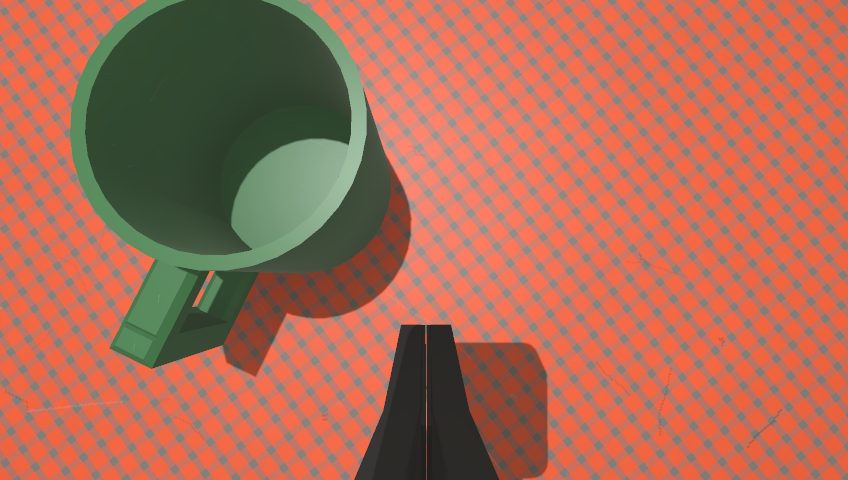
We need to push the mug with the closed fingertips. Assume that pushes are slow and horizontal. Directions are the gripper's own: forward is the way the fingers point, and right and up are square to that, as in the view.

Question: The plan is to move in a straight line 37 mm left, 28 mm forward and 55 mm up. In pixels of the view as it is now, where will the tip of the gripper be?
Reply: (285, 117)

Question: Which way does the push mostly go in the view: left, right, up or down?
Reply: up

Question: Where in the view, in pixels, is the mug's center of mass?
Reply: (268, 183)

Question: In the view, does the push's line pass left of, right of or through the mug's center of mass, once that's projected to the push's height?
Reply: Right of it

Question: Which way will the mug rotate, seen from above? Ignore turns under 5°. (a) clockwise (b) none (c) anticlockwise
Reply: c

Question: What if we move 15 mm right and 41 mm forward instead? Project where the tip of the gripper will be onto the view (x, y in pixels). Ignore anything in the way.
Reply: (472, 279)

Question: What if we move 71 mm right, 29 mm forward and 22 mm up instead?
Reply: (673, 230)
